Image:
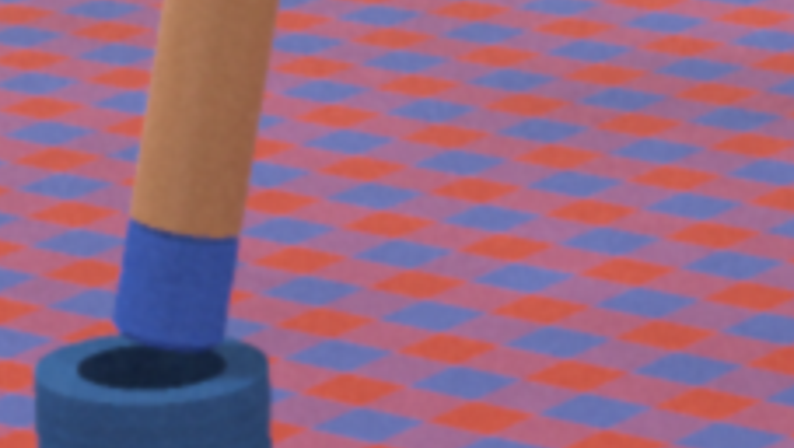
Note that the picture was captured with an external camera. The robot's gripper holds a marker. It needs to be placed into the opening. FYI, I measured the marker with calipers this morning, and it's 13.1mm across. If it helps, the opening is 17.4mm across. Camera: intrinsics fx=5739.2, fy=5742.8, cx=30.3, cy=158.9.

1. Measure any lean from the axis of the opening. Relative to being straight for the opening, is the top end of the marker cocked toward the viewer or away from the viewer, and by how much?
Away from the viewer, 4°

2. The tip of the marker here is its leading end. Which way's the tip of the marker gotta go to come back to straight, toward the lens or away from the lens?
Away

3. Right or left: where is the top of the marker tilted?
right

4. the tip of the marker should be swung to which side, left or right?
right

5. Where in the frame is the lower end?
[166, 338]

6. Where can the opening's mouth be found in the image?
[151, 366]

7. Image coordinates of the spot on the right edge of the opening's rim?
[226, 364]

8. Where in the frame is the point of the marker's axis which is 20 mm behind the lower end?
[194, 170]

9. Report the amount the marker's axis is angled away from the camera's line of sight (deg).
77

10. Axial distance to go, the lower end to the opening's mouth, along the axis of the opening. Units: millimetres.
3.0 mm

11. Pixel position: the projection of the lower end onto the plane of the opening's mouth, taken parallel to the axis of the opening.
[167, 362]

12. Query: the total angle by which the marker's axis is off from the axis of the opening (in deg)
12
